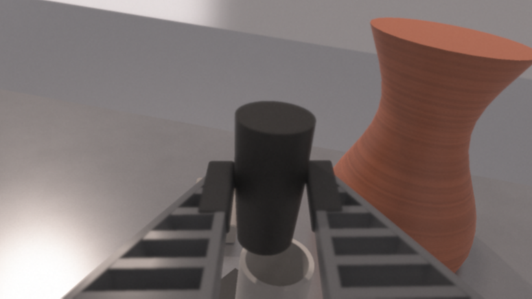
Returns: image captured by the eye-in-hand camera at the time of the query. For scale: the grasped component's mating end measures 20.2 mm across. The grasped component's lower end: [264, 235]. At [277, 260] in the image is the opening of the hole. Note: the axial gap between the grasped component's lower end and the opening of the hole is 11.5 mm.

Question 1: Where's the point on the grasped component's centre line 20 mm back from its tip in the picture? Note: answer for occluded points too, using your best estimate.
[269, 180]
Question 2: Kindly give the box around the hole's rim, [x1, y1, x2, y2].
[245, 237, 309, 286]
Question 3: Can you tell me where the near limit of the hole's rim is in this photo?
[273, 285]
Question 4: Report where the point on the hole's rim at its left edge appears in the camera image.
[245, 255]
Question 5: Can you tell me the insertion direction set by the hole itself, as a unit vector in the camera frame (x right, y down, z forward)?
[-0.13, 0.89, 0.43]
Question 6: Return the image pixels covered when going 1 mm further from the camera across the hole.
2.3
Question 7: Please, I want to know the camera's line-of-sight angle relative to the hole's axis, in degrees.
46
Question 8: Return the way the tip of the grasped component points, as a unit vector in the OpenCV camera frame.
[-0.09, 0.90, 0.42]
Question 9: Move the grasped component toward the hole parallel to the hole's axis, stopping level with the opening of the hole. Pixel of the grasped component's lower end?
[260, 263]
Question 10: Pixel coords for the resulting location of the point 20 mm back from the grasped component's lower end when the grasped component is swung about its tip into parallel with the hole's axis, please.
[272, 181]
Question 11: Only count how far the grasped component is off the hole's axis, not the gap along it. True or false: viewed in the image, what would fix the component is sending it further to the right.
True
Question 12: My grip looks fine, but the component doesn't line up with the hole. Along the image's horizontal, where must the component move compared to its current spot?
To the right of it.
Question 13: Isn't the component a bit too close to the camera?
Yes
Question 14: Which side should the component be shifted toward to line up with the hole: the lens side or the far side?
the far side
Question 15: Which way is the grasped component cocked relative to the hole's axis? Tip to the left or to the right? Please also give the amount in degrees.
3 degrees right
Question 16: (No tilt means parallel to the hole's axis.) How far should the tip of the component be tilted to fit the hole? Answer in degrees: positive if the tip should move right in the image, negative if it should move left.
-3°
